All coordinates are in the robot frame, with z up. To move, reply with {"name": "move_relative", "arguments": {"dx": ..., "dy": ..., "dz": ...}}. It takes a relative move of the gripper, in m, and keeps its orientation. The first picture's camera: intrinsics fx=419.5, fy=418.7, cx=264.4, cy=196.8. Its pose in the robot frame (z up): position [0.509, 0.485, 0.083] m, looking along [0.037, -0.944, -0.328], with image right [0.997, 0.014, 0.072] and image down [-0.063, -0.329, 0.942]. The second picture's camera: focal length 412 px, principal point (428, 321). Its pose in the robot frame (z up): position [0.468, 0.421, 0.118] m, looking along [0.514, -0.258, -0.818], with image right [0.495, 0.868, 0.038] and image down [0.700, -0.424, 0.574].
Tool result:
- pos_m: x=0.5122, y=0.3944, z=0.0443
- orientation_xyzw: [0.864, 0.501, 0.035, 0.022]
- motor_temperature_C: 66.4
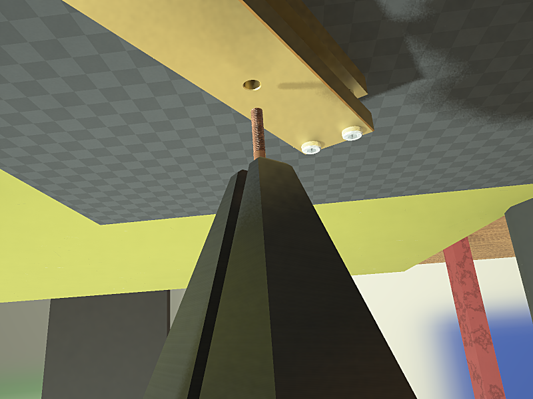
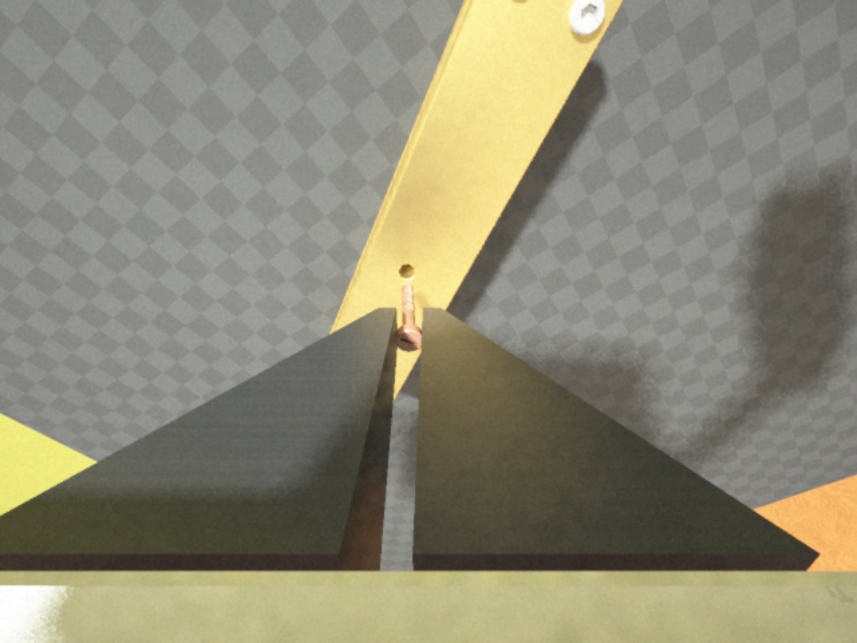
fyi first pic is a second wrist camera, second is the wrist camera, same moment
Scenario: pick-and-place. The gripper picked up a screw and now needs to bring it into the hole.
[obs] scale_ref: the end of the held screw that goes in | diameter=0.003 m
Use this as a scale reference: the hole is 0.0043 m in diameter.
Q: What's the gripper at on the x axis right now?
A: 0.5122 m

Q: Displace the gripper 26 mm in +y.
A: {"name": "move_relative", "arguments": {"dx": 0.0000, "dy": 0.0260, "dz": 0.0000}}

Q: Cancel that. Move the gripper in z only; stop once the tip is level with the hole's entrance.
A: {"name": "move_relative", "arguments": {"dx": 0.0000, "dy": 0.0000, "dz": -0.0072}}
